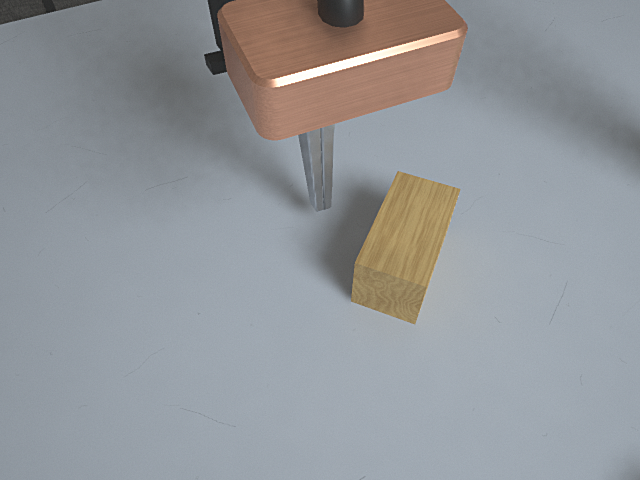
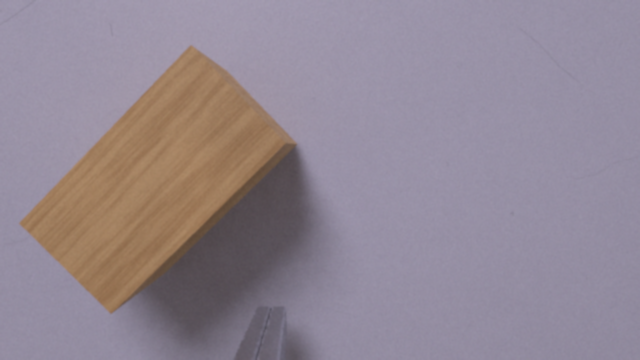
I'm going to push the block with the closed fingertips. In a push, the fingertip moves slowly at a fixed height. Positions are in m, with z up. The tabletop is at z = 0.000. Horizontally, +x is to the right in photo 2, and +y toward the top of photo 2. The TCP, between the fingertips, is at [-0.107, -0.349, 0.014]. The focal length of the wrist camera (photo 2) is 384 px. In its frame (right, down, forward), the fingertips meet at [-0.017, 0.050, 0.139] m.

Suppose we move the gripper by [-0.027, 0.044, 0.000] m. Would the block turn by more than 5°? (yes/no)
no

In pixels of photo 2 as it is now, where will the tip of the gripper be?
[195, 196]

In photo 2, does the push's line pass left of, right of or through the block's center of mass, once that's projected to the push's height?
Through it

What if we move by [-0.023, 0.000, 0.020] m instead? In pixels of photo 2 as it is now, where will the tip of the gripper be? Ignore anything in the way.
[191, 344]

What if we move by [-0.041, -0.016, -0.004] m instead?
[166, 352]

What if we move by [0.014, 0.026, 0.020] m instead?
[306, 264]

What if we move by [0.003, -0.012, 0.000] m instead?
[281, 350]

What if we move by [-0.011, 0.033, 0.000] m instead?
[241, 226]
